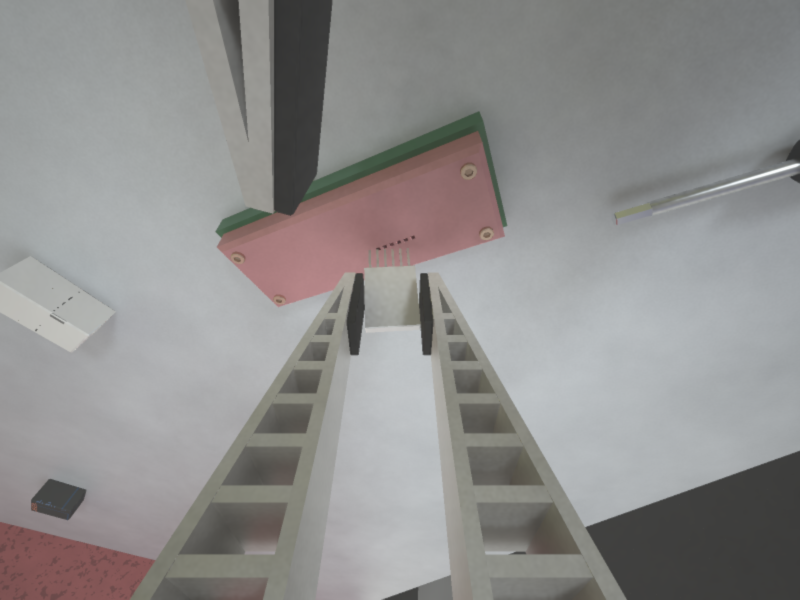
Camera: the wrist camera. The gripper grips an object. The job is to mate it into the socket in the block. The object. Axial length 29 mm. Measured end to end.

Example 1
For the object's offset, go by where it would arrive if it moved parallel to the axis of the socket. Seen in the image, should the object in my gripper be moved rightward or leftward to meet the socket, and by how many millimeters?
Rightward, 2.2 mm
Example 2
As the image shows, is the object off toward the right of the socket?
No
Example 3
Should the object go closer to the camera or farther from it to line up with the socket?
Closer
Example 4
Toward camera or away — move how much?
0.9 mm toward the camera.
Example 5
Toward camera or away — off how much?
0.9 mm away from the camera.
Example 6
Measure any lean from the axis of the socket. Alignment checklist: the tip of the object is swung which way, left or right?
left
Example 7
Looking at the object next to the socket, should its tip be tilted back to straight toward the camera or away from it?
Its tip should be tilted back away from the camera.
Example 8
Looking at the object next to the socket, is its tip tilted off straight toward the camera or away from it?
Its tip is tilted off toward the camera.
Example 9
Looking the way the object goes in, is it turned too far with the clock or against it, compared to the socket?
With it
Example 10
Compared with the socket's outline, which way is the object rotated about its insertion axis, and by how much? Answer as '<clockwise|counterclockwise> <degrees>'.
clockwise 23
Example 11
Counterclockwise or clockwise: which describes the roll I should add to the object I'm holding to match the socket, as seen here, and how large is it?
Counterclockwise, 23°.
